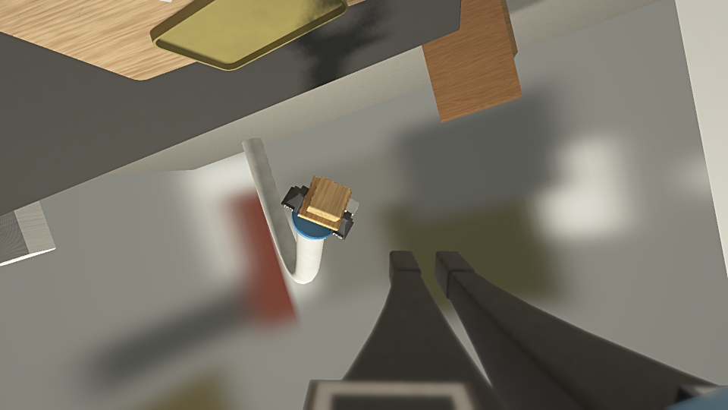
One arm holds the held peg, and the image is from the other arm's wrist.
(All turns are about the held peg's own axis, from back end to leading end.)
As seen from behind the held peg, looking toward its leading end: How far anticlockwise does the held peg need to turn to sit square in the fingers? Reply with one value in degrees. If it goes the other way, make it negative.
9
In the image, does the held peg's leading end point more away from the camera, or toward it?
Toward
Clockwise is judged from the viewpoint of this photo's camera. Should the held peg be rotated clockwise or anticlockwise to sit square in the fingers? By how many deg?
9° clockwise
